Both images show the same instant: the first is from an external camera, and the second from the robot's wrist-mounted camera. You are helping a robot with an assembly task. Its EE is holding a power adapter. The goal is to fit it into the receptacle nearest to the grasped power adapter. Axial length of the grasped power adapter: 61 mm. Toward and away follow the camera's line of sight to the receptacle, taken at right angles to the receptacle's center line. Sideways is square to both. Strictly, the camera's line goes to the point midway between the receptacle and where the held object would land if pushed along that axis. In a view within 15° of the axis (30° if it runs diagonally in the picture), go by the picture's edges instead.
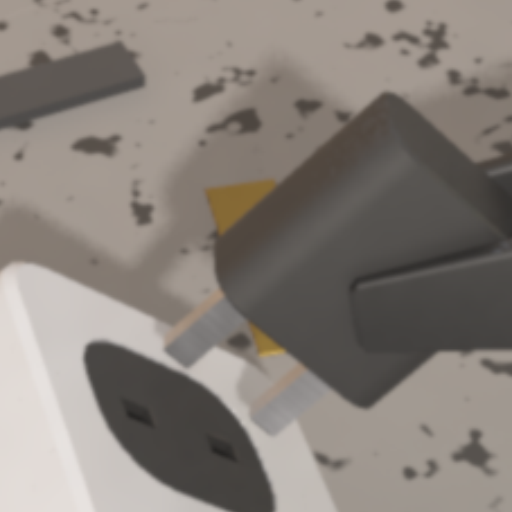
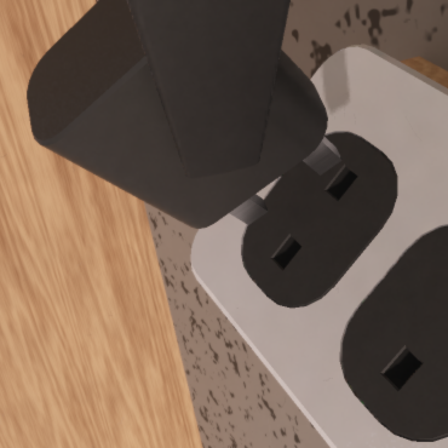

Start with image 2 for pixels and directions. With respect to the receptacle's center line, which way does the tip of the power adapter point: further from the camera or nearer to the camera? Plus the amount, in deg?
further, 1.6 degrees

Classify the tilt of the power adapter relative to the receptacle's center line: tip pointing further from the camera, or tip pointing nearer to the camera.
further

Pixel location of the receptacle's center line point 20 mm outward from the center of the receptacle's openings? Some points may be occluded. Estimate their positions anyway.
[265, 186]

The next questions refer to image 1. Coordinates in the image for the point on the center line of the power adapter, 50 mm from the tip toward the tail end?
[418, 217]

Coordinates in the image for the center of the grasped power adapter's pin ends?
[217, 388]

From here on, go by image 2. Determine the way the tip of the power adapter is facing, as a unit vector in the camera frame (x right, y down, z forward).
[0.57, 0.28, 0.77]

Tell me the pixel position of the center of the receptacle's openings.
[313, 217]

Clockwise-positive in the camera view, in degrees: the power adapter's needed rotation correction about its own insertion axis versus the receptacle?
-20.8°

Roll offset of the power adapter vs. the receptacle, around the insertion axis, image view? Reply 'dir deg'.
cw 20.8

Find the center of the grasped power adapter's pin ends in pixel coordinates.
[292, 188]

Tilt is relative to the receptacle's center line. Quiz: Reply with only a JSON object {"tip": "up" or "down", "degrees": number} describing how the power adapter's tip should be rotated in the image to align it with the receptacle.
{"tip": "up", "degrees": 1.9}

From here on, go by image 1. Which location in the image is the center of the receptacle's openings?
[181, 429]

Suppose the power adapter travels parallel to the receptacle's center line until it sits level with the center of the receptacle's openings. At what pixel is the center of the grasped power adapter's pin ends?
[185, 418]

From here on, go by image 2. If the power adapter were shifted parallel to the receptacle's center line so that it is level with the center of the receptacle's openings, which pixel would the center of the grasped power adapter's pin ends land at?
[311, 201]

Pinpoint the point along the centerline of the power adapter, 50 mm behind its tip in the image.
[148, 79]

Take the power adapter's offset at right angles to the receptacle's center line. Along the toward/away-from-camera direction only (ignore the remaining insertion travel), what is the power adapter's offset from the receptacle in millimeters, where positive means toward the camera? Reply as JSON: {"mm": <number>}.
{"mm": -3.5}

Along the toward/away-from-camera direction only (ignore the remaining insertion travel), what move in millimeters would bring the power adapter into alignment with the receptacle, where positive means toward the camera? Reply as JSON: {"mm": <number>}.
{"mm": 3.5}

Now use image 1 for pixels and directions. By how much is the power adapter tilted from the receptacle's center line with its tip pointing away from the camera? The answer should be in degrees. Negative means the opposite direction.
-0.5

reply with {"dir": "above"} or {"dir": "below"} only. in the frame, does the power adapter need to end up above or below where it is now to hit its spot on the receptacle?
{"dir": "below"}

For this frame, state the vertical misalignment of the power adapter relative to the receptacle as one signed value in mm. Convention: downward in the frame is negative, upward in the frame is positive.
+1.0 mm

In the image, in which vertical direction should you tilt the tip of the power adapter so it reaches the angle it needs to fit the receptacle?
Down

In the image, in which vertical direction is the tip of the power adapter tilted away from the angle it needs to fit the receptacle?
Up
